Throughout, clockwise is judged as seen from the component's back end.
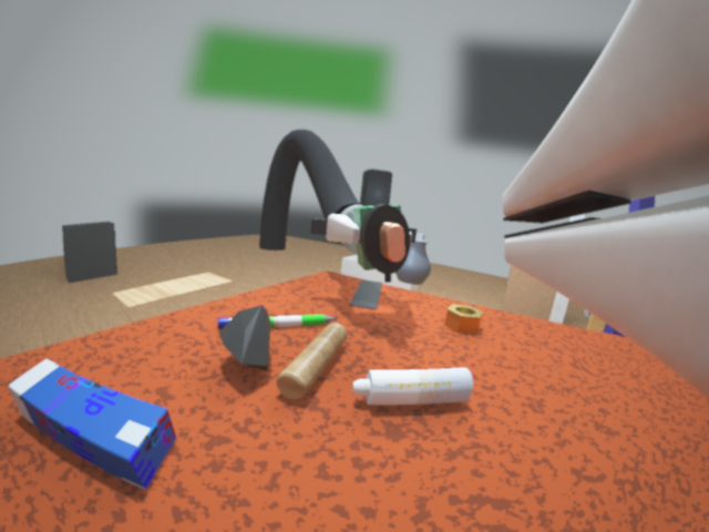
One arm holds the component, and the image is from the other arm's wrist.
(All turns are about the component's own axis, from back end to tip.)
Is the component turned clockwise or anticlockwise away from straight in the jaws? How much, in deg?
11° clockwise

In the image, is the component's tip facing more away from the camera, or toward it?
Toward

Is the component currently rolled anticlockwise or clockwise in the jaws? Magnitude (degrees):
11° clockwise
